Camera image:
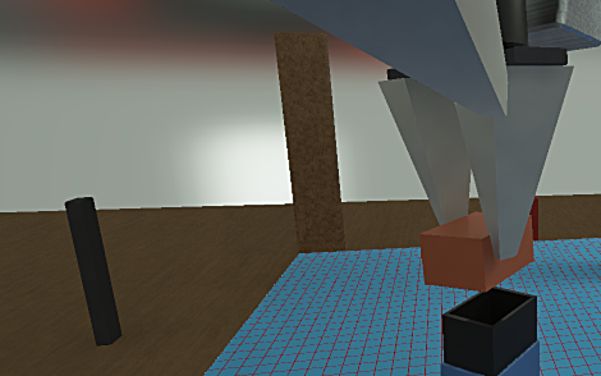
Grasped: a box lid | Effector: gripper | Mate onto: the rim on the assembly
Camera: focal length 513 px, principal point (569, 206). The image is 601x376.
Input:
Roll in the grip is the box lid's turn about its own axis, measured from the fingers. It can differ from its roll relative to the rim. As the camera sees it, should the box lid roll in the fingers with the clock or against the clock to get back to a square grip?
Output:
with the clock
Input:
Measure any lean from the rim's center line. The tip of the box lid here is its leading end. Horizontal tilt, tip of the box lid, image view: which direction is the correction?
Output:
Left
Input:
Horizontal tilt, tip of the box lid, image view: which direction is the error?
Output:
Right
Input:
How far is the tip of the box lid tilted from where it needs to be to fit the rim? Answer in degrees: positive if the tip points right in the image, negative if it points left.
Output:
+3.6°
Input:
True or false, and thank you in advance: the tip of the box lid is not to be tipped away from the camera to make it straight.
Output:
False
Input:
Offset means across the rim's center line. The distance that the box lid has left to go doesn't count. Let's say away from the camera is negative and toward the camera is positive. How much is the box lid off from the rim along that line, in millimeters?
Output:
+5.5 mm
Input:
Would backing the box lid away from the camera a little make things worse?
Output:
No
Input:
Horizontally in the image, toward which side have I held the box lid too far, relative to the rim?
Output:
The left.
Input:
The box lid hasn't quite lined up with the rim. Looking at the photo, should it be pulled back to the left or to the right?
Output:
It should be pulled back to the right.
